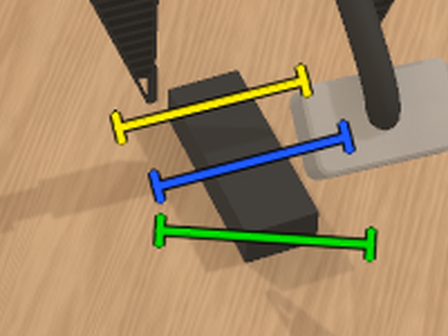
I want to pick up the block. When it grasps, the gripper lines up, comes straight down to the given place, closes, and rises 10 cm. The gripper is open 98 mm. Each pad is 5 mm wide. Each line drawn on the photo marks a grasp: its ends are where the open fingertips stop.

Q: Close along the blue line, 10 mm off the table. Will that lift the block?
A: Yes.
